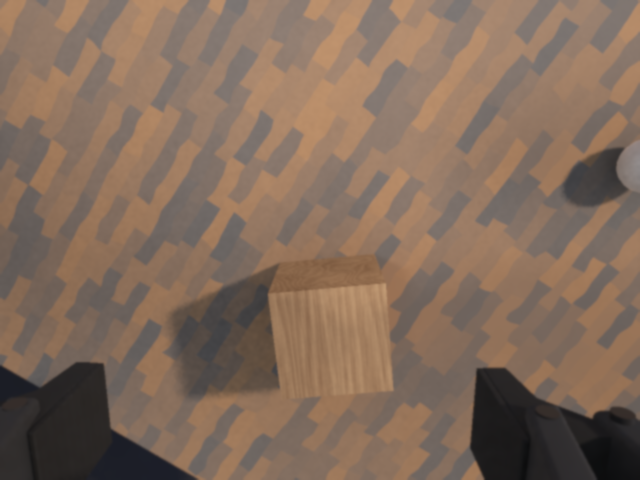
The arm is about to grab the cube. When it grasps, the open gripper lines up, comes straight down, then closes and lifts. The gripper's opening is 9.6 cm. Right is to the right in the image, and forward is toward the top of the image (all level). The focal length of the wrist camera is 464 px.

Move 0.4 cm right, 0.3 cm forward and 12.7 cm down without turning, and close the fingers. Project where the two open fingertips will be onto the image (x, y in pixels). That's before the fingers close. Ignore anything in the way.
[227, 263] and [408, 265]

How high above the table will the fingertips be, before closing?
5.1 cm

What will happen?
It slips out as the fingers close.

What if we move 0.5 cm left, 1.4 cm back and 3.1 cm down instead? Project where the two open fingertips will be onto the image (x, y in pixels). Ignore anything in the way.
[141, 388] and [427, 393]

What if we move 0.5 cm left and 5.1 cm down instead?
[158, 326] and [417, 329]

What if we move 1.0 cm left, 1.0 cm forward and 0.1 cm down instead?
[67, 364] and [433, 369]

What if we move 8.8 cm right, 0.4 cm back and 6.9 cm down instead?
[400, 319] and [638, 322]

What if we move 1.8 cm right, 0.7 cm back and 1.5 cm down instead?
[193, 395] and [516, 399]

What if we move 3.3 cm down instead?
[154, 348] and [442, 351]
